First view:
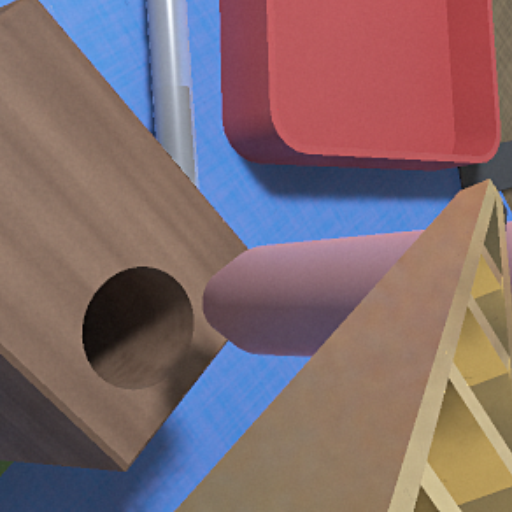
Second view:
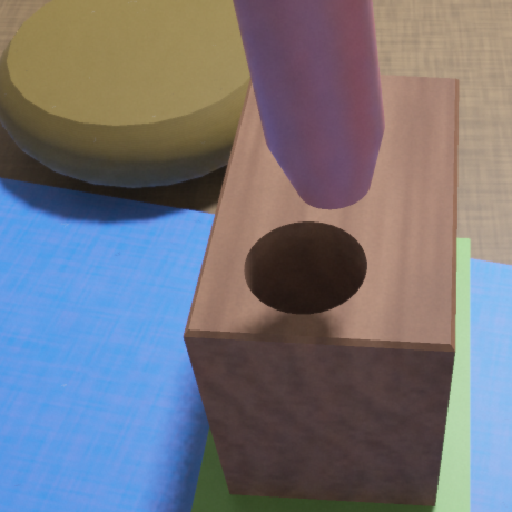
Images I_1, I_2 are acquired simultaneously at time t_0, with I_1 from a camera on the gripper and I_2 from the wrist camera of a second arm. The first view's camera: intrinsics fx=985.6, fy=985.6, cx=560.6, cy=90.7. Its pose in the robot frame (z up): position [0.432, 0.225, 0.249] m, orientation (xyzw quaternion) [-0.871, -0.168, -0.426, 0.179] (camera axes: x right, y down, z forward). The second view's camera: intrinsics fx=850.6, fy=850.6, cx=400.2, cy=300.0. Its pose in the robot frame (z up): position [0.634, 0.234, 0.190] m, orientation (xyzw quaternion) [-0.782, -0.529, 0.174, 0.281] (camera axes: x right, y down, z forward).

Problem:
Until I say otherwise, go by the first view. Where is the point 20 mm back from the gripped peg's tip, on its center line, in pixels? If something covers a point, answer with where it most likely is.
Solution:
[294, 298]
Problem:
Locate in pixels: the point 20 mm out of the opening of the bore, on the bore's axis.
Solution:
[203, 323]
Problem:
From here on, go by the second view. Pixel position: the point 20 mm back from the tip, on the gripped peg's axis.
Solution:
[316, 80]
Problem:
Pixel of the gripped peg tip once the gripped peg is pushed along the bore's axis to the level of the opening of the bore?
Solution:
[338, 271]
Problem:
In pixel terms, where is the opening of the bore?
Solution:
[305, 265]
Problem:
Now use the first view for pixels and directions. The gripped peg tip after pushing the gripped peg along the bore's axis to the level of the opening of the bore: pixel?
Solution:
[164, 305]
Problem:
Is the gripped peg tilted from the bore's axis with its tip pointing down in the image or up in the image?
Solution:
up
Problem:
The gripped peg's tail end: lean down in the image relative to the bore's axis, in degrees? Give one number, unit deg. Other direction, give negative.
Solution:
2
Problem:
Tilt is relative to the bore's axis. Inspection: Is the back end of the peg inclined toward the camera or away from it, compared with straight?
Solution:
The back end is inclined 6° toward the camera.
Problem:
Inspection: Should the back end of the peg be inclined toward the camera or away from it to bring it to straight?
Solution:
The back end should be inclined 6° away from the camera.
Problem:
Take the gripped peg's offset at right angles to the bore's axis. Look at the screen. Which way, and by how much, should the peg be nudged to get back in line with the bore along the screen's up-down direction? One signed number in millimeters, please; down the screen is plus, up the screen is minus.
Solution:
+3.7 mm
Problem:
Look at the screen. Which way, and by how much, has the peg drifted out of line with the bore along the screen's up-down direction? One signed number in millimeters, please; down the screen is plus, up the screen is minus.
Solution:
-3.7 mm
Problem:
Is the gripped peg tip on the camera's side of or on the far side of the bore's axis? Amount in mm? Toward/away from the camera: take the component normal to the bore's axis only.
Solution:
5.0 mm to the far side
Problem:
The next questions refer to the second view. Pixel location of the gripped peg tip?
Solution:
[334, 184]
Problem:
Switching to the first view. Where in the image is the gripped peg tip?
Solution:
[233, 300]
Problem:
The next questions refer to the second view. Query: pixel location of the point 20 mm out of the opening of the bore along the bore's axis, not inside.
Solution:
[298, 187]
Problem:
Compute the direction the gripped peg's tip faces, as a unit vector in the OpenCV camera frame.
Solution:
[0.07, 0.67, 0.74]
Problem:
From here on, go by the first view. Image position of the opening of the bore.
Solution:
[140, 327]
